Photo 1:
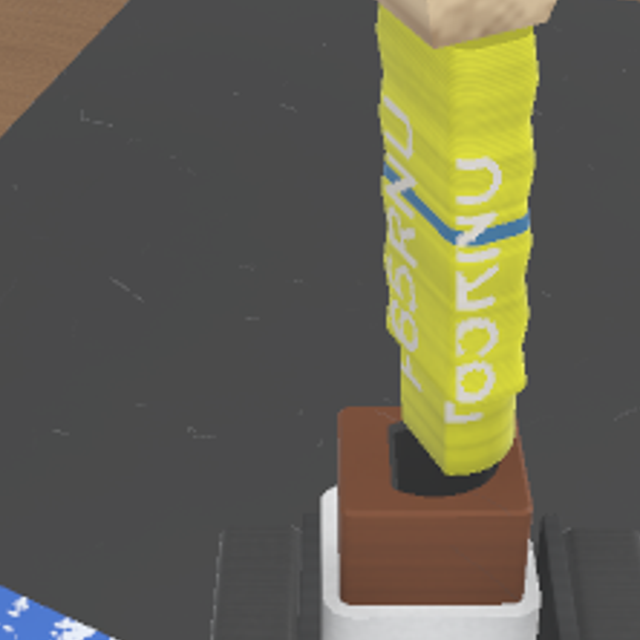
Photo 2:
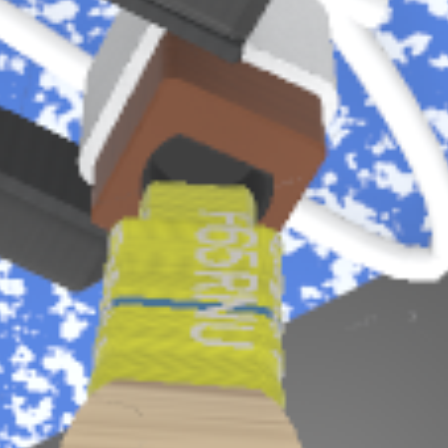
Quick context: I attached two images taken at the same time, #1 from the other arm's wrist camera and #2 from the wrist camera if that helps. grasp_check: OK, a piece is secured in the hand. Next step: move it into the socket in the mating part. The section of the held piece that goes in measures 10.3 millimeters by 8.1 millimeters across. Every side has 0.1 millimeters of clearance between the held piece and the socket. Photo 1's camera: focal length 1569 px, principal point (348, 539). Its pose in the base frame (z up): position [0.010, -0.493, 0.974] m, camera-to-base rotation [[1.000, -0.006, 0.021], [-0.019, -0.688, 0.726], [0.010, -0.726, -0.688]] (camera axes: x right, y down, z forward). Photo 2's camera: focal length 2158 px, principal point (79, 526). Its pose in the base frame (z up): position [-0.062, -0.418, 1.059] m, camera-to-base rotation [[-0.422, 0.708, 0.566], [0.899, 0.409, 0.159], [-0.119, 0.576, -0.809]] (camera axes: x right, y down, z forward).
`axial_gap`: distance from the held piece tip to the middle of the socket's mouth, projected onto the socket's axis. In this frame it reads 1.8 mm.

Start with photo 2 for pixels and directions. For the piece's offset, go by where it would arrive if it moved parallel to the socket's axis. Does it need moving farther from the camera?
No.
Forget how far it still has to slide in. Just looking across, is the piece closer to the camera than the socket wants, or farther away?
farther away
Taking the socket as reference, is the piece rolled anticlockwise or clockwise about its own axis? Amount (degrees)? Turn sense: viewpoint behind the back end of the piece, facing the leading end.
Anticlockwise, 23 degrees
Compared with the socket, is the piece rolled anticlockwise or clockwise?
Anticlockwise
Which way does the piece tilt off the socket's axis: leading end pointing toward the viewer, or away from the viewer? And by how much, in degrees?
Away, 4 degrees
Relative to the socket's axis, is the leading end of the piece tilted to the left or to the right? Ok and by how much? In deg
Right, 2 degrees
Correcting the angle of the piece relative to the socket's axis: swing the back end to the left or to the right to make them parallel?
Right
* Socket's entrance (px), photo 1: (431, 456)
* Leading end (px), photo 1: (453, 438)
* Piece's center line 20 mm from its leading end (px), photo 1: (454, 235)
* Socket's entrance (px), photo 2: (207, 187)
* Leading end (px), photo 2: (197, 213)
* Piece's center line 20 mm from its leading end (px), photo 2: (190, 318)
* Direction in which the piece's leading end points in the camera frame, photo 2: [0.07, -0.55, 0.83]
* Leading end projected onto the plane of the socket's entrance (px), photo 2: (197, 203)
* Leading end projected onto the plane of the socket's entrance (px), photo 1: (452, 455)
